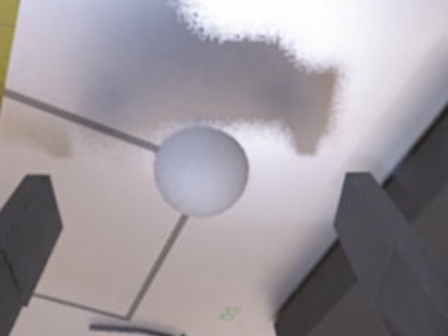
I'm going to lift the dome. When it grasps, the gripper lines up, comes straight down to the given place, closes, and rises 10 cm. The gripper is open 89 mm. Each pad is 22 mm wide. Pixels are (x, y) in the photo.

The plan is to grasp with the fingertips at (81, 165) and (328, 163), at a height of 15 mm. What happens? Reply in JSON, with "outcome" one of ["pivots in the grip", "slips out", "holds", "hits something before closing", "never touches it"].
{"outcome": "slips out"}
